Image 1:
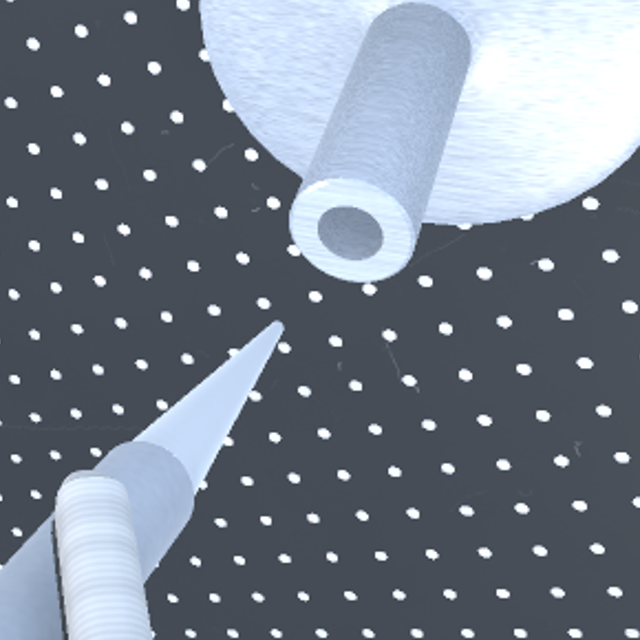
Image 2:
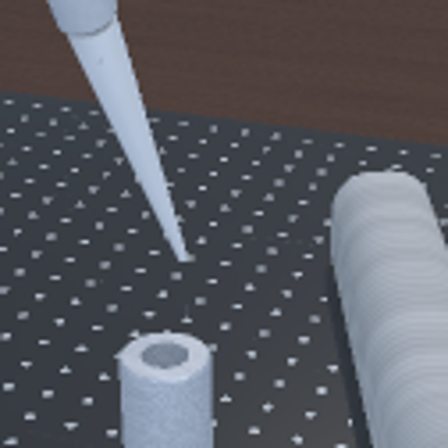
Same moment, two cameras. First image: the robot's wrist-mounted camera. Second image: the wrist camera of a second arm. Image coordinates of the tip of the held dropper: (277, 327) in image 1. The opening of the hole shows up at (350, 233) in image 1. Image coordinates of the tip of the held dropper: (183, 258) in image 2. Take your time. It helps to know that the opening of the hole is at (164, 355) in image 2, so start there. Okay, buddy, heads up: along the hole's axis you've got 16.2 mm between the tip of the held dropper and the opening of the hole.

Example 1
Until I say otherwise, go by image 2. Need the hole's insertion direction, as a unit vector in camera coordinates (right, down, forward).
[0.02, 0.85, 0.52]

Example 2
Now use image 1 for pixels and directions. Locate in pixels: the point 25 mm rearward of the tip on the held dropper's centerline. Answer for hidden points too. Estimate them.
(205, 416)

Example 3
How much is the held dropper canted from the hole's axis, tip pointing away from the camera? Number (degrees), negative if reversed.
+21

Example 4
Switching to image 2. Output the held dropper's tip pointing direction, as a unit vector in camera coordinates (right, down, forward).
[0.25, 0.64, 0.72]

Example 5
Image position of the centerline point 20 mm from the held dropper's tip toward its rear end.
(139, 147)

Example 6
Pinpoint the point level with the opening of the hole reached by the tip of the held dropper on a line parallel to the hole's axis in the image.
(186, 362)

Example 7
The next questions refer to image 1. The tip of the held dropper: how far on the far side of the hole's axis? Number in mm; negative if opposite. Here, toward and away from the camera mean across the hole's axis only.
+1.4

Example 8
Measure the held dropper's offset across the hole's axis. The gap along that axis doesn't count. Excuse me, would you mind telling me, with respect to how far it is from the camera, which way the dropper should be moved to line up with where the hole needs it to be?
Nearer the camera

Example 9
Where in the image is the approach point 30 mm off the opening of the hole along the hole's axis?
(278, 429)

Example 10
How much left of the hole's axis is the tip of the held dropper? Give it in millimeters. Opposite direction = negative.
+3.2

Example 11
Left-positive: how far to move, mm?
-3.2 mm

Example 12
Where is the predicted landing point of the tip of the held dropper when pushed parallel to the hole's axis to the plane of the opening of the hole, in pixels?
(315, 231)

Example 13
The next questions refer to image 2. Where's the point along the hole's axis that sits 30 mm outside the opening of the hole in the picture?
(157, 156)
